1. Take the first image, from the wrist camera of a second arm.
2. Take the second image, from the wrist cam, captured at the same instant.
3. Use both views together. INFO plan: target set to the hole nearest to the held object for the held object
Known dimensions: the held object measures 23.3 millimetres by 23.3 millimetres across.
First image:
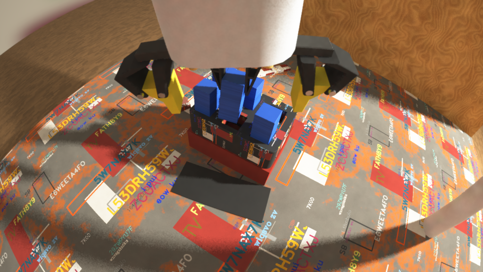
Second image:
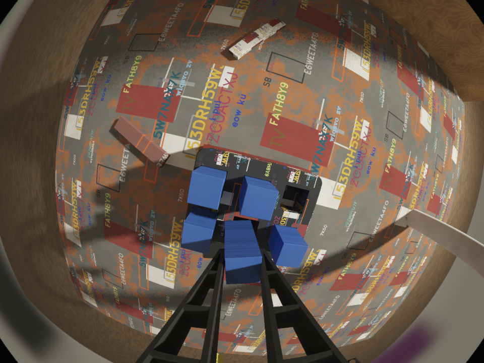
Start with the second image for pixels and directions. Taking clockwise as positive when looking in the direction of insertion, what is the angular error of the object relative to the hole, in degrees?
-14°

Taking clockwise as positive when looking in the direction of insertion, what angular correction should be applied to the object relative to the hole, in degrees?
14°

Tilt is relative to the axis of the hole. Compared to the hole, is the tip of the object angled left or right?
Left.

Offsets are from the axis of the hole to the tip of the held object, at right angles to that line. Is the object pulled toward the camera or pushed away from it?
pulled

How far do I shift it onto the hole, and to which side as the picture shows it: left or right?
5.8 mm to the right

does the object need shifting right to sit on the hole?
yes

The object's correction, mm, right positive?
5.8 mm
